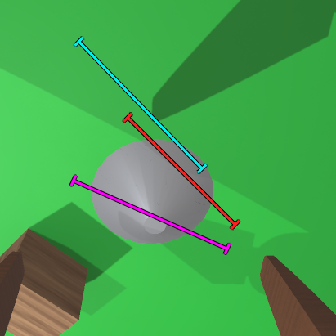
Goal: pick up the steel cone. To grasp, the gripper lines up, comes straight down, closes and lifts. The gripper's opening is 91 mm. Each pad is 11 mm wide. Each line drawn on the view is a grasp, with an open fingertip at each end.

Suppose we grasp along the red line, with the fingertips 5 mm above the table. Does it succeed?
No.
